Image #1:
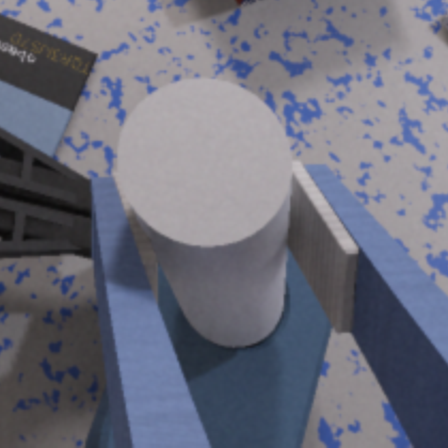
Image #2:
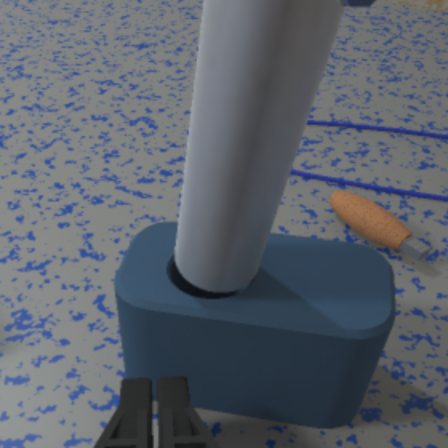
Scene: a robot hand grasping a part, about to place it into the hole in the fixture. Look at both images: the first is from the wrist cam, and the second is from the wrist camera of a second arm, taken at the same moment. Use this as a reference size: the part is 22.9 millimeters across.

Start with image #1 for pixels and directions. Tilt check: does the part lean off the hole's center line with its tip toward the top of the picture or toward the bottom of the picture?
Up

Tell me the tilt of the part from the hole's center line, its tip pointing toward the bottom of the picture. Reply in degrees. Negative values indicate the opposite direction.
-2

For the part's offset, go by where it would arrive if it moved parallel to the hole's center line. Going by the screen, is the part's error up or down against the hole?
The error is down on the screen.

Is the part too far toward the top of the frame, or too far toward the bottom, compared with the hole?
Too far toward the bottom
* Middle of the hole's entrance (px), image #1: [235, 294]
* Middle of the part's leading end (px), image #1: [230, 292]
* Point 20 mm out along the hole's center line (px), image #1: [255, 274]
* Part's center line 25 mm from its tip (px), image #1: [226, 272]
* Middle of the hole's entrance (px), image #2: [211, 269]
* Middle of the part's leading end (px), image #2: [217, 257]
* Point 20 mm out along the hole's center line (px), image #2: [214, 205]
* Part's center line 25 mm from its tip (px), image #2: [232, 186]
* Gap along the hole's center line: 6 mm
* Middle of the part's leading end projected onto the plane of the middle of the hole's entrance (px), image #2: [216, 274]
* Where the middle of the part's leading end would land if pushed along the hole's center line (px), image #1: [225, 297]

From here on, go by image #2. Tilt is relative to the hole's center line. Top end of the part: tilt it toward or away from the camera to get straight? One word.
away
